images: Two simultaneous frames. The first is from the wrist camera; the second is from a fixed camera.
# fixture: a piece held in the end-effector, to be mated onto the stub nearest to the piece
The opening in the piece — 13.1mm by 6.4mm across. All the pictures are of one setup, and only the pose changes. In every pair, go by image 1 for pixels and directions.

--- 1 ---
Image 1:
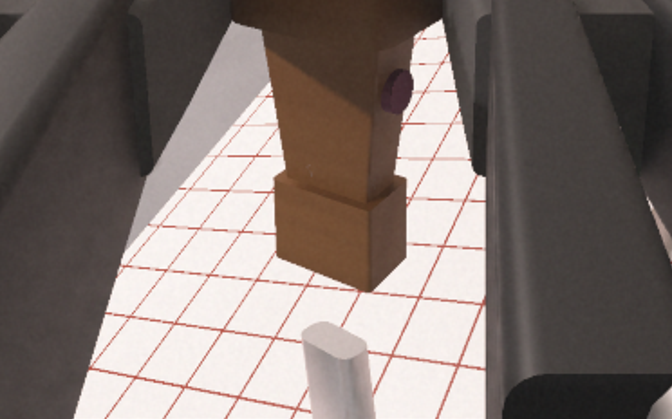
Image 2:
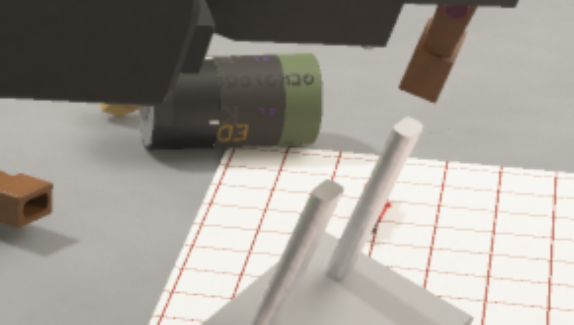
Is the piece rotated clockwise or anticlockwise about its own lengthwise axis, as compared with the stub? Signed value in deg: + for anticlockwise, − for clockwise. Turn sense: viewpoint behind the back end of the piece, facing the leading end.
+12.9
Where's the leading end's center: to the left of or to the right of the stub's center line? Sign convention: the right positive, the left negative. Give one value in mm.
+3
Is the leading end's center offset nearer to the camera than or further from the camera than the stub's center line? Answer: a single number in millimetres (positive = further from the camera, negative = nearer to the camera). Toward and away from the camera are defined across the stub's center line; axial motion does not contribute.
-5
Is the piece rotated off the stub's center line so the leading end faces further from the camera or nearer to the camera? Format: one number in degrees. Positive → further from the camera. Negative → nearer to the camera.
+6.6
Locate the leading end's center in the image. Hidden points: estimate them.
(341, 257)
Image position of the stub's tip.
(333, 339)

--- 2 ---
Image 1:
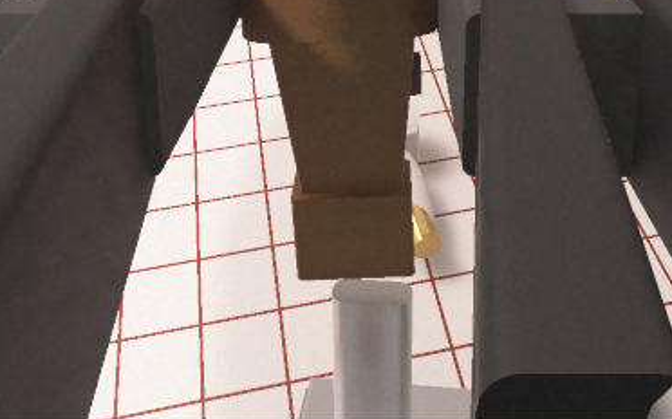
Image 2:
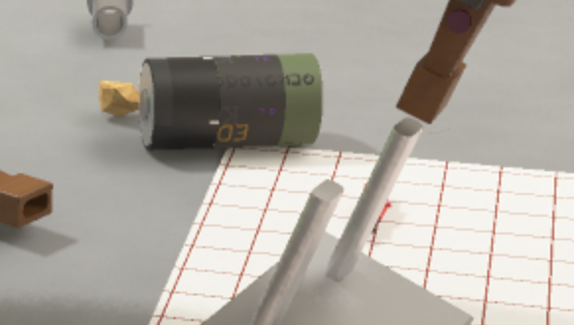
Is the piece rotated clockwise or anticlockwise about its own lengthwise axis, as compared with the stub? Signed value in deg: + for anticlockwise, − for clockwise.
+5.7
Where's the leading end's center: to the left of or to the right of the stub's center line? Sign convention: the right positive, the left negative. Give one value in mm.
-2
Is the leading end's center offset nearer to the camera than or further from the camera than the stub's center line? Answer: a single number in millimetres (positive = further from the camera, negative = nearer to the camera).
0
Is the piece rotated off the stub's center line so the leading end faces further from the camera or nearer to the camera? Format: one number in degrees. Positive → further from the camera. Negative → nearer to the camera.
-0.3
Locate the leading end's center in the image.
(357, 258)
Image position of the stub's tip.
(372, 291)

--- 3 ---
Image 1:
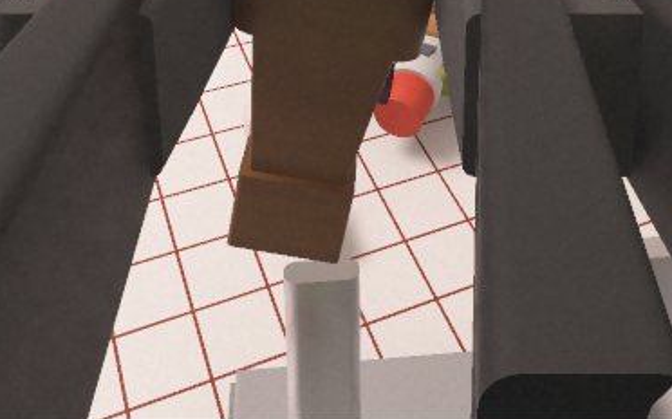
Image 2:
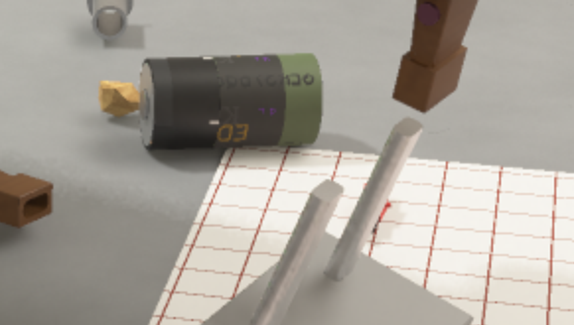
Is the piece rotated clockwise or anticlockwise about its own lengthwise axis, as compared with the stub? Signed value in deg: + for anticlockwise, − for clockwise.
-6.7
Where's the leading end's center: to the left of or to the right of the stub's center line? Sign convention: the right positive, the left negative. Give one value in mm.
-6
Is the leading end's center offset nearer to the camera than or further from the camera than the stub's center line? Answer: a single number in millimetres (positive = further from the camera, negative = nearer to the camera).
-1
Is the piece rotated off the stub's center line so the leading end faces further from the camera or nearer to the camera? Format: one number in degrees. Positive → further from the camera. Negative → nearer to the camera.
+8.1
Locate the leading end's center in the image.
(286, 232)
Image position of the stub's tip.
(321, 270)

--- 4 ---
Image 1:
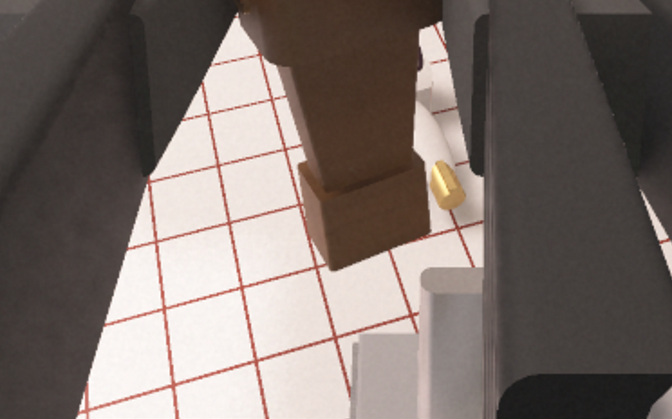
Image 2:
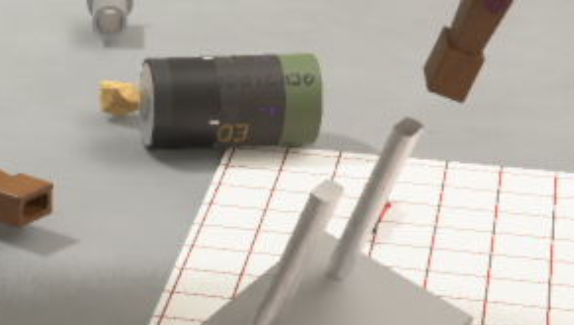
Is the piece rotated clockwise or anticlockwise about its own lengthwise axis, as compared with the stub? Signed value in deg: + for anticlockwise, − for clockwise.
+24.8
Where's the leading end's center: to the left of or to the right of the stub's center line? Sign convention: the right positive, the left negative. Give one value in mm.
-15
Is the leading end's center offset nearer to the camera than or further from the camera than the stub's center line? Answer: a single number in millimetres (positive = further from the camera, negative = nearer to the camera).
0
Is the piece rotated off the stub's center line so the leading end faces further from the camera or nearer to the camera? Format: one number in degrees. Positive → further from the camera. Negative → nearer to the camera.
+1.1
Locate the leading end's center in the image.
(369, 233)
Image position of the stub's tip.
(458, 279)
